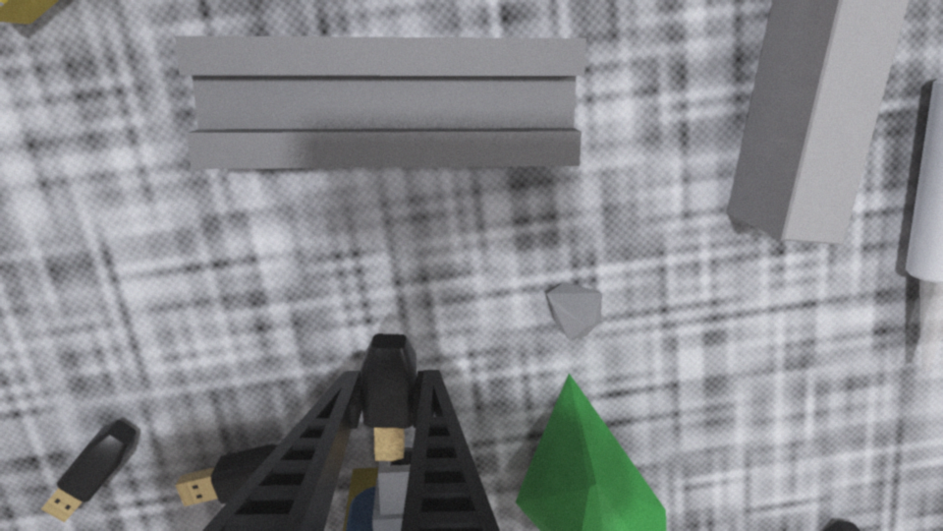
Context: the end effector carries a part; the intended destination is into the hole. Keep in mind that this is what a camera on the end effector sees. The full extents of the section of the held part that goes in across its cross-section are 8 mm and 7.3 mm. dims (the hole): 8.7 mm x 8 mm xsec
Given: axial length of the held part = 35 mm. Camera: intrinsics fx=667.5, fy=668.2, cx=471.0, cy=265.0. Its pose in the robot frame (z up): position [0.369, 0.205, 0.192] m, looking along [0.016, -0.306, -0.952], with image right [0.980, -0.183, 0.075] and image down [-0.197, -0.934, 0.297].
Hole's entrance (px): (405, 456)
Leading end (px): (390, 451)
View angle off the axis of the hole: 57°
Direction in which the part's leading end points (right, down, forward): [-0.04, 0.90, 0.44]
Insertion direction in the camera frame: [0.01, 0.95, 0.30]
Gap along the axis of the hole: 3 mm
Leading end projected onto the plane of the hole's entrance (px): (391, 461)
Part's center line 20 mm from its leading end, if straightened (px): (387, 384)
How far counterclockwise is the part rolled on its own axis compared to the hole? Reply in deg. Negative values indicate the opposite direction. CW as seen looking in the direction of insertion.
-4
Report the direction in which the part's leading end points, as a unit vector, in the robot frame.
[-0.21, -0.97, -0.15]
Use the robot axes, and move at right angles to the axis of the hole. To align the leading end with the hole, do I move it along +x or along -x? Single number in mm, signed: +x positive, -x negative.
4
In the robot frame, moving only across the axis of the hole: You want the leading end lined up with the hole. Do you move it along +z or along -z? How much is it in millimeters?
2 mm -z
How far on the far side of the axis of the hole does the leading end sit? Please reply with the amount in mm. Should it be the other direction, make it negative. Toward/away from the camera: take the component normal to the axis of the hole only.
-2
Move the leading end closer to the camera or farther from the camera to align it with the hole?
Farther
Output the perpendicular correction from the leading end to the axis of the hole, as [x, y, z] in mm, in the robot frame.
[3.8, -0.7, -2.5]
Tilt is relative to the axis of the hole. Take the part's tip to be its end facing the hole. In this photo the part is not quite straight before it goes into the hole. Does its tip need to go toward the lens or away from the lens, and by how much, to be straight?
Toward the lens, 9°
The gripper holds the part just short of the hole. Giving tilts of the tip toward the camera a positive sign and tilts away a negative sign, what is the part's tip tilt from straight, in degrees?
-9°
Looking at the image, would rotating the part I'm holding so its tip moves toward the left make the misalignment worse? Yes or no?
Yes
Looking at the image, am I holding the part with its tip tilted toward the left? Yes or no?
Yes
